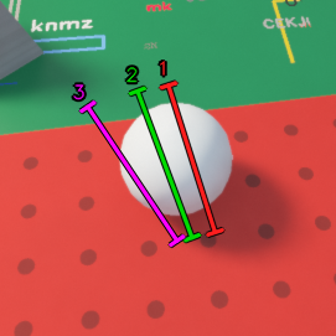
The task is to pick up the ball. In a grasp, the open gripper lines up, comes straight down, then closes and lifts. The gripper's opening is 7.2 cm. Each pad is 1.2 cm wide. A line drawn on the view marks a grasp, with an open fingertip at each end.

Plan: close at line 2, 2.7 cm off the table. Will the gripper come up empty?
No.
